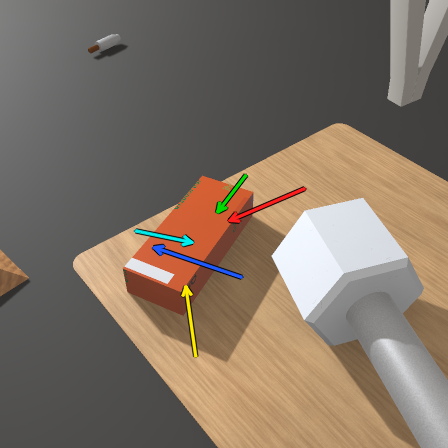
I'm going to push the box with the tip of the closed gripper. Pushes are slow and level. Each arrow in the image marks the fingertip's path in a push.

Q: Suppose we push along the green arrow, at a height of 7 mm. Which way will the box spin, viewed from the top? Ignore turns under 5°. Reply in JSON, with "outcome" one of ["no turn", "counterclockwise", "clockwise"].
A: {"outcome": "no turn"}
